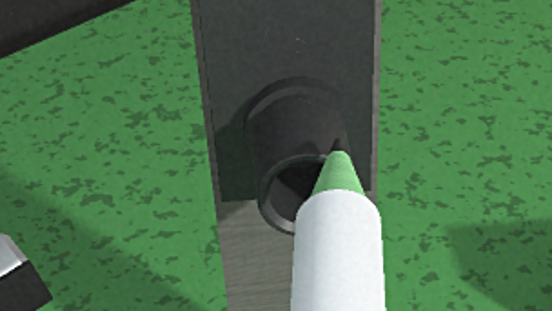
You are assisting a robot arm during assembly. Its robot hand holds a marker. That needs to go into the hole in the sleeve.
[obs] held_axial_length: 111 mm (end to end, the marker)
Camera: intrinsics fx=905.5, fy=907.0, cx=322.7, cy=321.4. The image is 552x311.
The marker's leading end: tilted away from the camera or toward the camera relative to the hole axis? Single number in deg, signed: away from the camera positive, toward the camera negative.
1

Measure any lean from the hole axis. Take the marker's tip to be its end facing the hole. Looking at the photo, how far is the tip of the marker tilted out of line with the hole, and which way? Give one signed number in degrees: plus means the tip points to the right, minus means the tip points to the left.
6°

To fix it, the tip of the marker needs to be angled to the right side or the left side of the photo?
It needs to be angled to the left side.

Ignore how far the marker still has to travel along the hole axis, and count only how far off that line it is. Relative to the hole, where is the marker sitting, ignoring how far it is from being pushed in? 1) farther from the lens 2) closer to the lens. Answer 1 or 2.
2

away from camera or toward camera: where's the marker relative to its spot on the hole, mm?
toward camera, 14 mm

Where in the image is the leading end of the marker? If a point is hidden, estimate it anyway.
[338, 141]

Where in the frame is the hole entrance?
[307, 197]

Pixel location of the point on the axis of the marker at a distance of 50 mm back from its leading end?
[337, 303]

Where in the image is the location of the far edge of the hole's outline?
[313, 227]

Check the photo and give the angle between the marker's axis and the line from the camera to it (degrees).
32°

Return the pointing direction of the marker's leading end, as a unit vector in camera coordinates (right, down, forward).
[0.01, -0.69, 0.72]

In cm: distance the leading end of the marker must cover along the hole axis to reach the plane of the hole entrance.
0.1 cm

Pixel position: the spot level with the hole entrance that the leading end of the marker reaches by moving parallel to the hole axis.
[337, 138]

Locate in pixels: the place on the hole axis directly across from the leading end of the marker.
[308, 201]
